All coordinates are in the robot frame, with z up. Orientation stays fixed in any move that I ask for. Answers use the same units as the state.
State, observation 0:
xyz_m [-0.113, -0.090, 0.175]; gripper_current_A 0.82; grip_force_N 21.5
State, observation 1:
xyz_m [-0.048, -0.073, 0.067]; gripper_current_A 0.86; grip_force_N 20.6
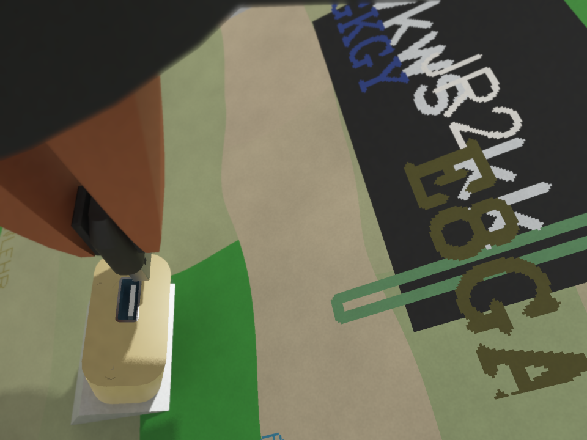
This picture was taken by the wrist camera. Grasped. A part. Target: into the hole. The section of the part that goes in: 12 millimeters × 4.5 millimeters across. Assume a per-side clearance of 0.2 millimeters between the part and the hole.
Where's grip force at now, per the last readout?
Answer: 20.6 N
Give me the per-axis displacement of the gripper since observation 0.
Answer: [0.065, 0.017, -0.108]
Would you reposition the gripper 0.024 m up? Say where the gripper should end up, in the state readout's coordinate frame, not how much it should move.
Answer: [-0.048, -0.073, 0.091]
